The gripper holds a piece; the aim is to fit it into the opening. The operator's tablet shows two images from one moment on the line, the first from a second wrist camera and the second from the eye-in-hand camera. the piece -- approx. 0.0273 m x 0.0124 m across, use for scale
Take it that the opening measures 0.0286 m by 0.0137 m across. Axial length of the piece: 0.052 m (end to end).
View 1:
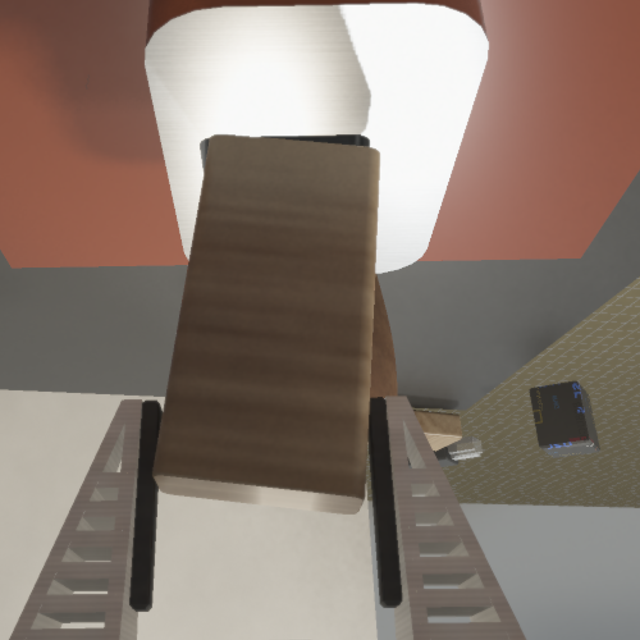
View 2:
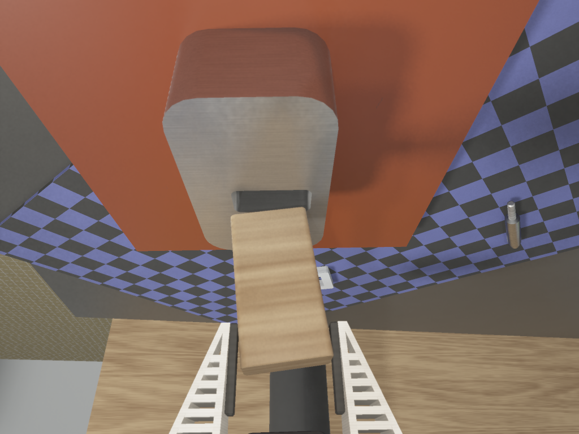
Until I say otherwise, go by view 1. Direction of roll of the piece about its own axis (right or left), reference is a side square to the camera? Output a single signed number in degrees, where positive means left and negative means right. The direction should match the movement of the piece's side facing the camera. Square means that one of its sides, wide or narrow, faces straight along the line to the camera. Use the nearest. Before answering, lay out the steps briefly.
Across its tip, its midline runs from (211, 152) to (378, 167)
Square to the camera, that would run from (211, 151) to (377, 169)
So it's rolled about 2° left
Answer: 2

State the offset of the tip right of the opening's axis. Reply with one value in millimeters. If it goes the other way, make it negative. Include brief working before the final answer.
Tip at (294, 160), opening at (284, 157)
Gap along the axis ≈ 4.1 mm
Pushed straight in, it lands at (293, 139)
Its miss has a component of 9.2 px right
Scale that way ≈ 5.95 px/mm
Offset = 9.2 / 5.95 = 1.5 mm
Answer: 1.5

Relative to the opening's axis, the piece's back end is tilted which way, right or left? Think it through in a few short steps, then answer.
Tip at (294, 160)
50 mm back along its center line: (259, 477)
If it were straight, that would be at (305, 479)
The difference has a component of 45.1 px left
At about 7.54 px/mm, that's 45.1 / 7.54 = 6.0 mm
Its back end leans asin(6.0 / 50) = 7° that way, so its tip points right
Answer: Left

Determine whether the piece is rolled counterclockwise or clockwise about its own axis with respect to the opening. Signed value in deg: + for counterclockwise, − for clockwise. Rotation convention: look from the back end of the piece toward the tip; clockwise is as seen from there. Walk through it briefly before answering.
Across its tip, its midline runs from (211, 152) to (378, 167)
Matched to the opening, that would run from (211, 153) to (378, 167)
So it's rolled about 1° clockwise
Answer: -1

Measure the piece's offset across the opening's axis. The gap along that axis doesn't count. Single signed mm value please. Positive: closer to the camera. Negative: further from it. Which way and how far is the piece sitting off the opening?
5.7
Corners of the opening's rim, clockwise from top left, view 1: (198, 137), (372, 134), (365, 177), (204, 179)
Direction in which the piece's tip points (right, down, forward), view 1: [0.11, -0.84, 0.53]
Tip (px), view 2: (268, 219)
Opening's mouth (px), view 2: (271, 201)
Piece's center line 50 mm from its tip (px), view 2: (286, 357)
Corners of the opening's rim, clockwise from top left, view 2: (230, 191), (311, 189), (310, 211), (235, 212)
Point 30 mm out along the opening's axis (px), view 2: (271, 277)
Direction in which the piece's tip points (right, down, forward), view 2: [-0.13, -0.84, 0.53]
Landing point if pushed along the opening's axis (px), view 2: (268, 210)

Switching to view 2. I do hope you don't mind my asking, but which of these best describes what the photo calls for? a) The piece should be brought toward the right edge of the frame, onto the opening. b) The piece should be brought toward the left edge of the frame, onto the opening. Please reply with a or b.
a
